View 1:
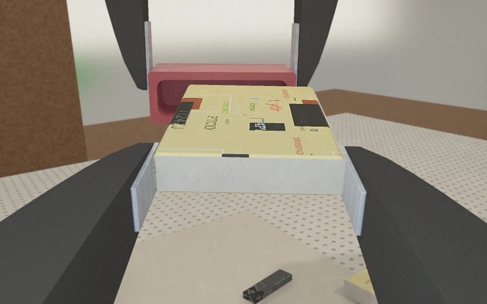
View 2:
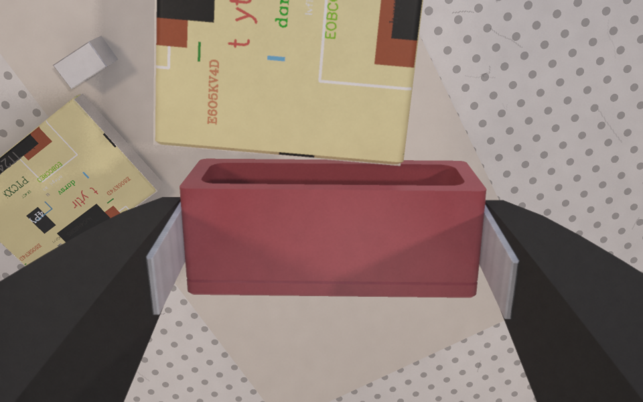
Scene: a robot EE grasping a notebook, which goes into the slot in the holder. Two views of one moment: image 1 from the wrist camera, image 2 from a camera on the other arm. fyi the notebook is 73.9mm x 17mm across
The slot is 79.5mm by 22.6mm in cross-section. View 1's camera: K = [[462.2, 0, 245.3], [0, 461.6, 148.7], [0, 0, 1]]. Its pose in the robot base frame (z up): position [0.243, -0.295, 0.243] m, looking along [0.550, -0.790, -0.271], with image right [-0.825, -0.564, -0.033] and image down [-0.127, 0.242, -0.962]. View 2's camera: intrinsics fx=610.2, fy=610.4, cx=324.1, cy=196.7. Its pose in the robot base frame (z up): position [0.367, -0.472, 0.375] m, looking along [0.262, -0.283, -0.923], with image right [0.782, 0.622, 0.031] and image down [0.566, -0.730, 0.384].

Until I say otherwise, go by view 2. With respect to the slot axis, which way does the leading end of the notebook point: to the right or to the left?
left
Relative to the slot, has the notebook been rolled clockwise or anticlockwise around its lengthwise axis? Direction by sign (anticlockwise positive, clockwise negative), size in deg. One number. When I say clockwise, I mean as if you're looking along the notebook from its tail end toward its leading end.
0
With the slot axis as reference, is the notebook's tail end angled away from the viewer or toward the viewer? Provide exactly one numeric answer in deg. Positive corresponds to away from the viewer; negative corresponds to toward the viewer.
3
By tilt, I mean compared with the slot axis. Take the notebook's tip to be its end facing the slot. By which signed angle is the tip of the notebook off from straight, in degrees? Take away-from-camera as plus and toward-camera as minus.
-3°
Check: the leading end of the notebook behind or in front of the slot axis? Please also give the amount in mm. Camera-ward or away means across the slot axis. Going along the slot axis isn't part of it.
in front, 0.6 mm
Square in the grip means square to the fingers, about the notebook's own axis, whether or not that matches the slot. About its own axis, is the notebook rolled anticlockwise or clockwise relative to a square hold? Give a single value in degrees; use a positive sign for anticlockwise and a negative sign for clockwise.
0
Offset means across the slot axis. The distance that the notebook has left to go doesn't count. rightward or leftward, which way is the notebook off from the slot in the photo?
leftward
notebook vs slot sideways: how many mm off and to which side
15.9 mm, left
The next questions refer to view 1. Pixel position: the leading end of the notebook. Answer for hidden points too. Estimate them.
(249,99)
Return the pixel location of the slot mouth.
(222,98)
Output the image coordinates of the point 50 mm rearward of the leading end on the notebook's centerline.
(249,127)
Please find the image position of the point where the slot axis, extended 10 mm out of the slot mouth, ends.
(223,102)
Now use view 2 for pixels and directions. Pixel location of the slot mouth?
(332,173)
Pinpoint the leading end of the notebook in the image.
(280,150)
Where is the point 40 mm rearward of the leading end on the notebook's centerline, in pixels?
(290,14)
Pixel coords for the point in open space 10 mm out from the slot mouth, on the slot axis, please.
(332,142)
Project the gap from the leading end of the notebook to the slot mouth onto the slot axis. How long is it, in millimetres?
7.6 mm
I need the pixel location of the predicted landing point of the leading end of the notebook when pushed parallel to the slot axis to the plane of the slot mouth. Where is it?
(281,174)
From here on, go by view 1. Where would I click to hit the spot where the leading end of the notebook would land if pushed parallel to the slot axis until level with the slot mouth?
(248,96)
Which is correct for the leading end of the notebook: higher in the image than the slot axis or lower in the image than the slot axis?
higher
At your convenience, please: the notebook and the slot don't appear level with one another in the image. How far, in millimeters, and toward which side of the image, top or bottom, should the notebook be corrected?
Toward the bottom, 1.1 mm
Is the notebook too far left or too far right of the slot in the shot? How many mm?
Right, 15.9 mm
